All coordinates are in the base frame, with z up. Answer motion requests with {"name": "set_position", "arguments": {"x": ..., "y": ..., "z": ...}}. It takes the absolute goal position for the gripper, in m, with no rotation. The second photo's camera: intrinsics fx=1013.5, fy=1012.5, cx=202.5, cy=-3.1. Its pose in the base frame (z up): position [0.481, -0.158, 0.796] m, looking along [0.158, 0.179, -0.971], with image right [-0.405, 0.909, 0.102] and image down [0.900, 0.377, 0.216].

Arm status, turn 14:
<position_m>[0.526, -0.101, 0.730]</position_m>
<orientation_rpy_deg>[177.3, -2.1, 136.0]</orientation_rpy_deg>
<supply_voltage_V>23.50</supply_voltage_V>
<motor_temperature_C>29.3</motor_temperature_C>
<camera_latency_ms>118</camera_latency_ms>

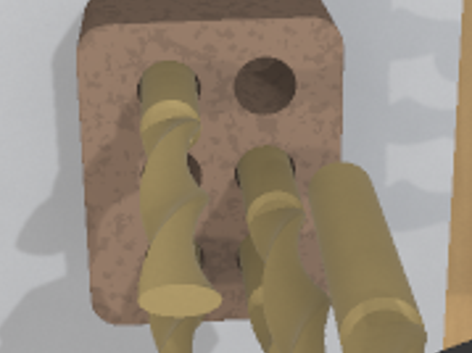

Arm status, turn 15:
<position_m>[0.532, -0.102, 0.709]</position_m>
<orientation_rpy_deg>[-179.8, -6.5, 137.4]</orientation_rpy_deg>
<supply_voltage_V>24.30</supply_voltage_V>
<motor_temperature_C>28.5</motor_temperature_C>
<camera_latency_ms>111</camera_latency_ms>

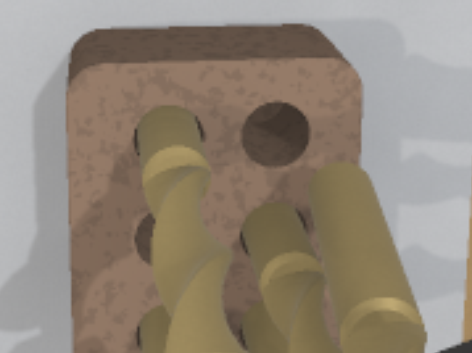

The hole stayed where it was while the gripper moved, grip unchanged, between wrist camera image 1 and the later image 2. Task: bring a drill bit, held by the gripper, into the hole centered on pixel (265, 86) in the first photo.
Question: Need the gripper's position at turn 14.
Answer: [0.526, -0.101, 0.730]

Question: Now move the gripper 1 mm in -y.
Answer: {"name": "set_position", "arguments": {"x": 0.532, "y": -0.103, "z": 0.709}}
